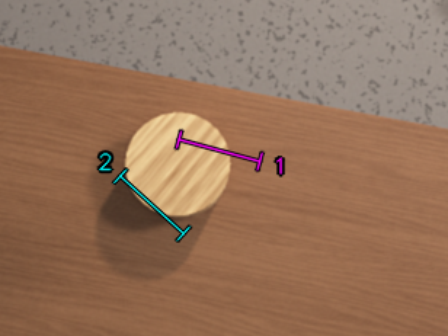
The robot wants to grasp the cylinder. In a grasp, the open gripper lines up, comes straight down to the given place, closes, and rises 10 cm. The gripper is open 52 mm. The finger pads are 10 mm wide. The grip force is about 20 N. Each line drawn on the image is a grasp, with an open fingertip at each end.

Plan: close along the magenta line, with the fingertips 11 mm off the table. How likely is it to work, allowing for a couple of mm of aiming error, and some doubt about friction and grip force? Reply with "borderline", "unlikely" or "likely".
unlikely
